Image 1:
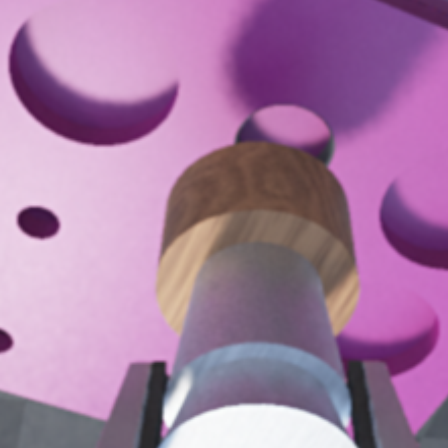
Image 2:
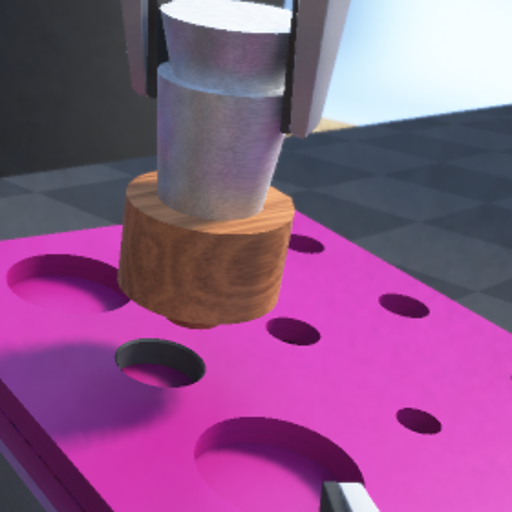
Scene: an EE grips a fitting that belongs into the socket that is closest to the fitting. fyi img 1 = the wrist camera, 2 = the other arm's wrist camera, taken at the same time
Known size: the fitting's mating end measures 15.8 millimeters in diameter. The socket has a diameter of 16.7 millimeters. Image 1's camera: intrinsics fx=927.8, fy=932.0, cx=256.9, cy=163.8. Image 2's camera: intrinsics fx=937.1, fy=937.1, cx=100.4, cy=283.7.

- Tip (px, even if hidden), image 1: [257, 195]
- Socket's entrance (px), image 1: [284, 147]
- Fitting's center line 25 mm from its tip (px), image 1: [257, 300]
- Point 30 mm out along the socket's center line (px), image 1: [283, 265]
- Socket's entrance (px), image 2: [160, 361]
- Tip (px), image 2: [193, 314]
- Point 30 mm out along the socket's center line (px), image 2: [185, 218]
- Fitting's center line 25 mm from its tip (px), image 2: [211, 188]
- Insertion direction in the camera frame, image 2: [-0.12, 0.88, 0.45]
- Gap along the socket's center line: 11.8 mm
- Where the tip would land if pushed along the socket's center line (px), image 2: [182, 367]
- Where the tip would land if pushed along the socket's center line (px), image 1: [259, 153]
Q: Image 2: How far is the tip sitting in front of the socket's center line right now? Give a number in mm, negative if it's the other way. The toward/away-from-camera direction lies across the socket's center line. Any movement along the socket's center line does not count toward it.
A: +0.7
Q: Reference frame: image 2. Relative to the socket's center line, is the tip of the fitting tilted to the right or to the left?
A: Right
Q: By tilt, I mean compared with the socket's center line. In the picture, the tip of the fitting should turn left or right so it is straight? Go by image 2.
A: left
